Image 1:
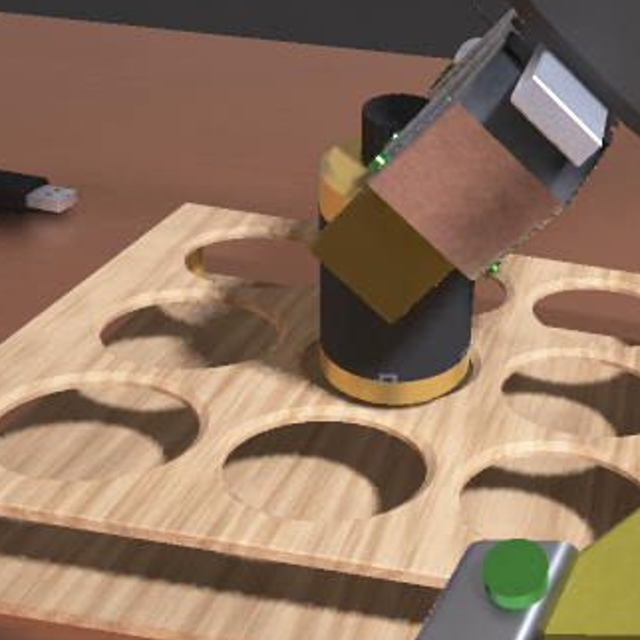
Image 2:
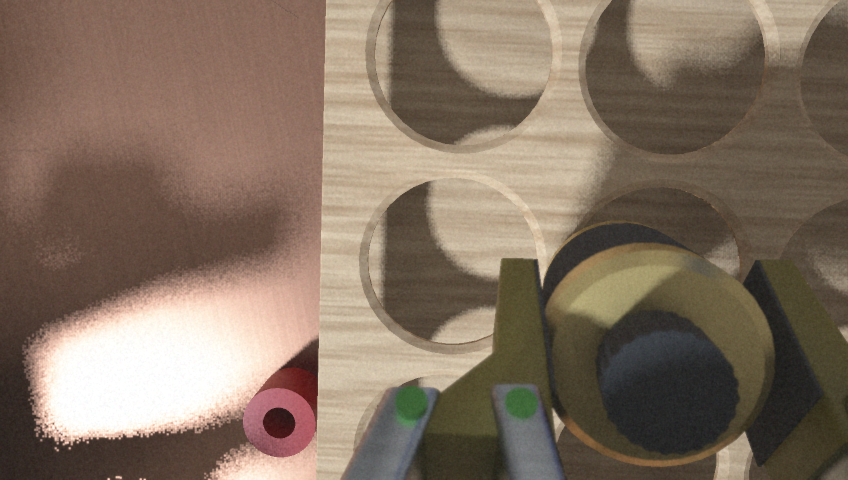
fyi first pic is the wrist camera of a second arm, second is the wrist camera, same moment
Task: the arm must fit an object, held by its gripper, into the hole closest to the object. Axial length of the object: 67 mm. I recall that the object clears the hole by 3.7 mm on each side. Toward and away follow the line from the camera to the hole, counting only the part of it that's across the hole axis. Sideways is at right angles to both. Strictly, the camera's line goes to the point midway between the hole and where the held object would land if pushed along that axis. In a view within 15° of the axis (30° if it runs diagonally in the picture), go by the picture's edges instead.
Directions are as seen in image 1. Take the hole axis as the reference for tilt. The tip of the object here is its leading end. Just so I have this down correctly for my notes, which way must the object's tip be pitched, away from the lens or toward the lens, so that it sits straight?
Toward
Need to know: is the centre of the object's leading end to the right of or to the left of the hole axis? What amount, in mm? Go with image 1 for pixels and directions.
right, 1.7 mm
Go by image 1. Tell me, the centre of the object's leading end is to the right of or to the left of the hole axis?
right
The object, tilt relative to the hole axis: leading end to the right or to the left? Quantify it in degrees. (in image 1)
right, 2°
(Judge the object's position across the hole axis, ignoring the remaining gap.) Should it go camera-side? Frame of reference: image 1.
No.
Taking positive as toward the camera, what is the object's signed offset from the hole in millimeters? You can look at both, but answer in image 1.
+11.3 mm
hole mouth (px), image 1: [388, 357]
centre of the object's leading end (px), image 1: [395, 365]
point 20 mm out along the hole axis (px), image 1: [393, 284]
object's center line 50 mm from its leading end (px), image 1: [401, 182]
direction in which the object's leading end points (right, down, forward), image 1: [-0.12, 0.85, 0.52]
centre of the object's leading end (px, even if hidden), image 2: [616, 292]
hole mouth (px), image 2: [657, 274]
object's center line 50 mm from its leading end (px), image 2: [648, 354]
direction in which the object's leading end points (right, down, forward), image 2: [0.20, -0.14, 0.97]
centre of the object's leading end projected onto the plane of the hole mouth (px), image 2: [611, 288]
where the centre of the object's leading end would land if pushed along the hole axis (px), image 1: [394, 379]
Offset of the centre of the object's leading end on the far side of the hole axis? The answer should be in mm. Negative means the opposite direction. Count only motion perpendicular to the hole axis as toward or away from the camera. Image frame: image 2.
-7.3
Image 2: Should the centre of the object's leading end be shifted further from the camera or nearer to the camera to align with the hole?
further
